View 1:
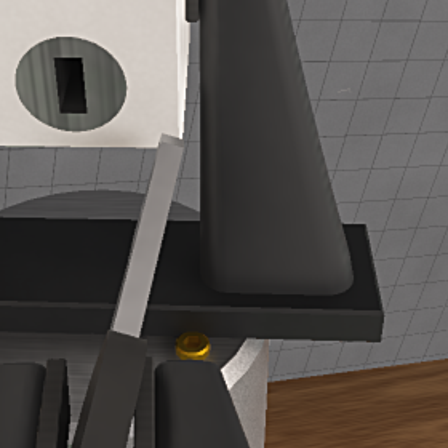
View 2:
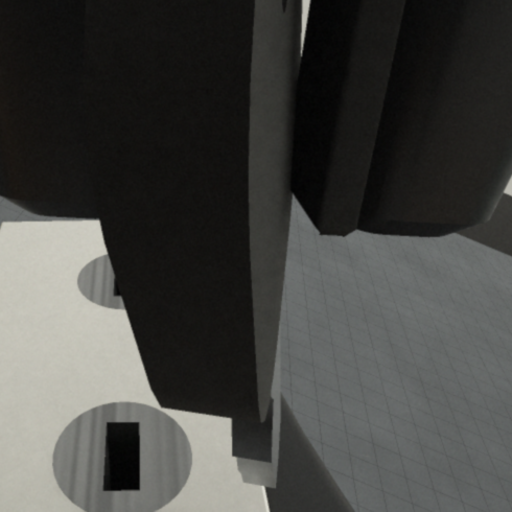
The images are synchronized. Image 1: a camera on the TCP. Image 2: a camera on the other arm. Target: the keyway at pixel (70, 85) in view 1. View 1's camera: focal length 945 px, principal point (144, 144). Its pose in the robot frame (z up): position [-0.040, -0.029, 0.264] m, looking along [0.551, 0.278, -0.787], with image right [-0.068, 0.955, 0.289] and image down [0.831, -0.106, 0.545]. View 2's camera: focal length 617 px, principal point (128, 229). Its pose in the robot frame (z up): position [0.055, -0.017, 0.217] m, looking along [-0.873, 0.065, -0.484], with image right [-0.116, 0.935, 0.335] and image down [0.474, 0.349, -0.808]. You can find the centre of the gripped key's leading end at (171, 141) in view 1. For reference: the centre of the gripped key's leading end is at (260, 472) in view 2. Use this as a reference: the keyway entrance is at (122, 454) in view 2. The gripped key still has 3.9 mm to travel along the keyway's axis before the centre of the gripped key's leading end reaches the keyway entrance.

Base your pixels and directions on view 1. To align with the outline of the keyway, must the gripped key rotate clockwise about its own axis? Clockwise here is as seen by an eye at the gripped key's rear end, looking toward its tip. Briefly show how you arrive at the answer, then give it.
Across its tip, its midline runs from (160, 138) to (182, 144)
Matched to the keyway, that would run from (160, 140) to (182, 142)
So it's rolled about 15° clockwise
Answer: no
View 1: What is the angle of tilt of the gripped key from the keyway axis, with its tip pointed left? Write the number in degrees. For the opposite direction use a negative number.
-5
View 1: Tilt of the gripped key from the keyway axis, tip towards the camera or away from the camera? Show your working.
If it were straight, the gripped key would be seen about 36° from end-on
It's seen about 53° from end-on
Its rear end leans 53 - 36 = 17° away from the camera, so its tip points towards the camera
Answer: towards
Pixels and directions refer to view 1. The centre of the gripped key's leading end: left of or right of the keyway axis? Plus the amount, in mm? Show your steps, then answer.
Tip at (171, 141), keyway at (70, 85)
Gap along the axis ≈ 3.9 mm
Pushed straight in, it lands at (172, 122)
Its miss has a component of 106.6 px right
Scale that way ≈ 8.6 px/mm
Offset = 106.6 / 8.6 = 12.4 mm
Answer: right, 12.4 mm
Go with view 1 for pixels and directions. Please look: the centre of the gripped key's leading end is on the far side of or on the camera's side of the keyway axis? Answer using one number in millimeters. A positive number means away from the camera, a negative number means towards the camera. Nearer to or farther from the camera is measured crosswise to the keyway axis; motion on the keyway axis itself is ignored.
2.7
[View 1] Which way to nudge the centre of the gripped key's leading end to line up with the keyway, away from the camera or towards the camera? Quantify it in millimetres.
towards, 2.7 mm
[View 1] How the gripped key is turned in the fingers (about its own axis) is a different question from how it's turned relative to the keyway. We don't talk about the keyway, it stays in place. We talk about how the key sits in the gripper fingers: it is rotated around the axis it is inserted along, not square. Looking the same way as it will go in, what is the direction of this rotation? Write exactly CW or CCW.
CW
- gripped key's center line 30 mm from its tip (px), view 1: (110, 385)
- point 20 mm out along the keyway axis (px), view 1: (43, 195)
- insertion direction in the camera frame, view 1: [0.07, -0.59, 0.80]
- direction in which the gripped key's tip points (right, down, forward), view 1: [0.21, -0.78, 0.59]
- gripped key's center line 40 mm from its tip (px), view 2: (234, 44)
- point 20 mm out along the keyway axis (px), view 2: (114, 280)
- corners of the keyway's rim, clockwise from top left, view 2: (106, 422), (139, 422), (140, 491), (102, 491)
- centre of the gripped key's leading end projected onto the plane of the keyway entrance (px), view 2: (256, 501)
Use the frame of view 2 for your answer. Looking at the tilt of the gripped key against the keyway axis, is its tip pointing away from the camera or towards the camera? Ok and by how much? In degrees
away, 17 degrees
